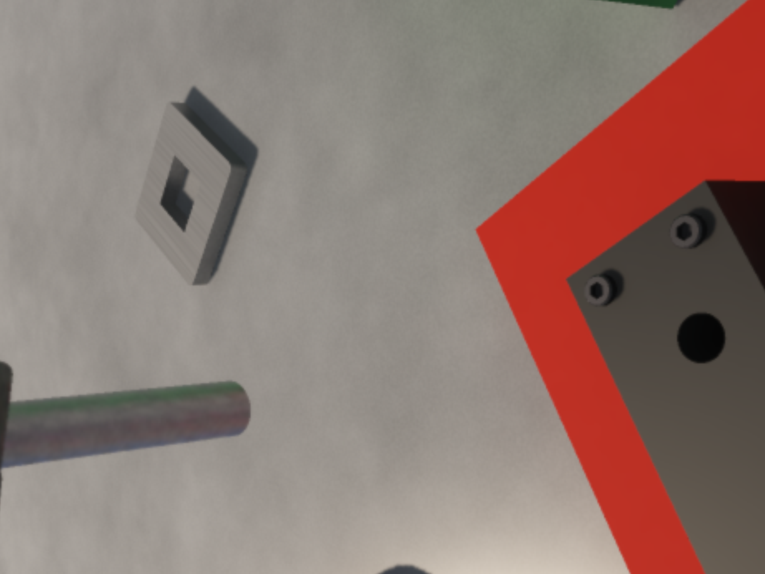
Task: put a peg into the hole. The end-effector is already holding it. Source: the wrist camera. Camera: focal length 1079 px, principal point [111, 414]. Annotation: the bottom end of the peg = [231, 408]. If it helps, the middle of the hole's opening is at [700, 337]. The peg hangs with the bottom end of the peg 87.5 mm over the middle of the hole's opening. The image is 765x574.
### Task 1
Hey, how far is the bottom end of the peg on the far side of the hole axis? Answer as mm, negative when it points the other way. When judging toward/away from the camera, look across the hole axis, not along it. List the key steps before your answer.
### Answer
Tip at [231, 408], hole at [700, 337]
Gap along the axis ≈ 87.5 mm
Pushed straight in, it lands at [707, 357]
Its miss has a component of 4.9 px towards the camera
Scale that way ≈ 6.22 px/mm
Offset = 4.9 / 6.22 = 0.8 mm
Final answer: -0.8
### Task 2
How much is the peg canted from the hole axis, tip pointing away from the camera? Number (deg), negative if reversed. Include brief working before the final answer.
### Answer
If it were straight, the peg would be seen about 56° from end-on
It's seen about 47° from end-on
Its tail end leans 56 - 47 = 9° towards the camera, so its tip points away from the camera
Final answer: 9
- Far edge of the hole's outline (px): [677, 340]
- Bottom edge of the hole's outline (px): [703, 363]
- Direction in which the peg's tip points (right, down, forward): [0.79, -0.09, 0.60]
